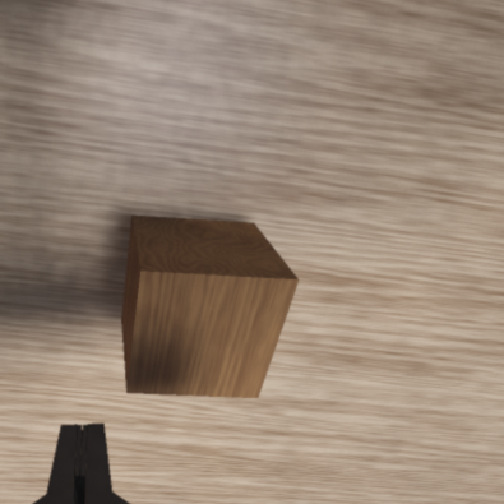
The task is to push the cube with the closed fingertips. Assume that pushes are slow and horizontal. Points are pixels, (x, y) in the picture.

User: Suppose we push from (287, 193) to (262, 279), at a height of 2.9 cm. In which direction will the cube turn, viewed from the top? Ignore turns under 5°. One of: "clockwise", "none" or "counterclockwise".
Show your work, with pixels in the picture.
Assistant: In the picture, it goes mostly down.
The center of mass is at (193, 304).
The push's line passes right of the center of mass.
Pushing down, right of the center of mass, turns it clockwise.
Answer: clockwise
